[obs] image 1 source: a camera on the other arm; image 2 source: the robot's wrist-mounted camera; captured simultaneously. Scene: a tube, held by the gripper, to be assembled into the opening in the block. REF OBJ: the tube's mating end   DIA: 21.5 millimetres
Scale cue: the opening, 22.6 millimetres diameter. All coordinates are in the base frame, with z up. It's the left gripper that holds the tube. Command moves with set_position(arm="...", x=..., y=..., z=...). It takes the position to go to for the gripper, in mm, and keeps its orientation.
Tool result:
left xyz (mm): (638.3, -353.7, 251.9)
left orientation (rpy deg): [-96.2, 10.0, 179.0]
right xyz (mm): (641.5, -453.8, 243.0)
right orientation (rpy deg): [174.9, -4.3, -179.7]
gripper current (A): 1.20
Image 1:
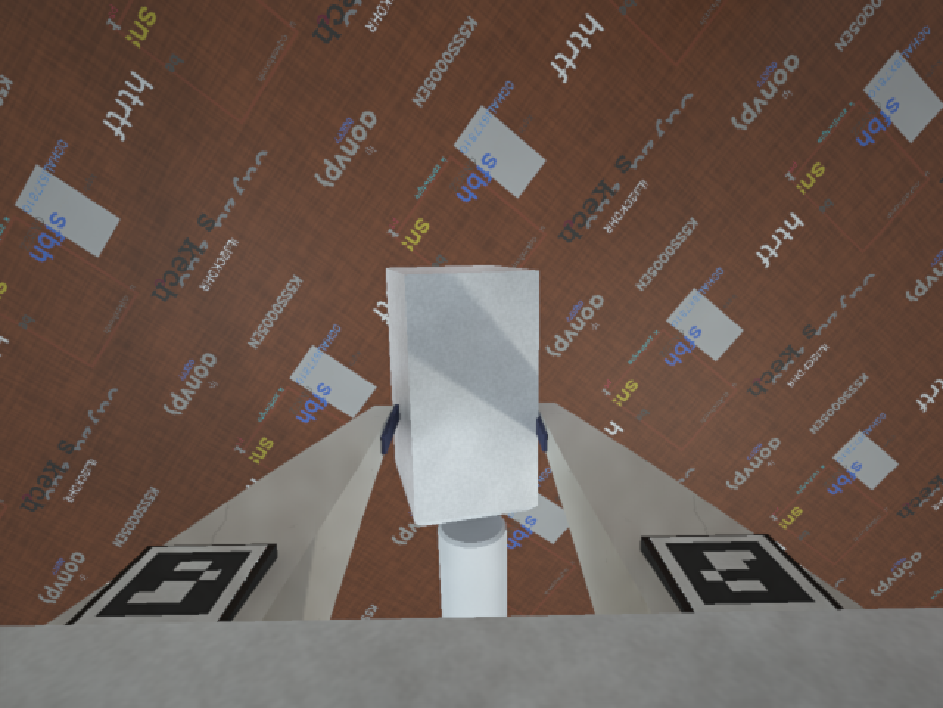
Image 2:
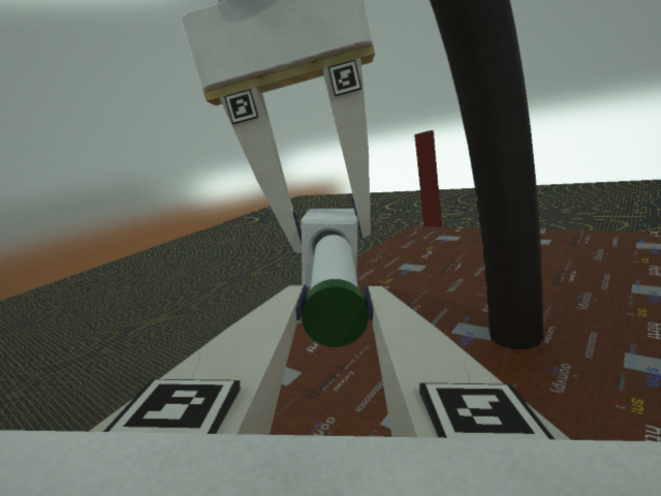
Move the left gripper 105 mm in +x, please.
set_position(arm="left", x=743.3, y=-353.7, z=251.9)
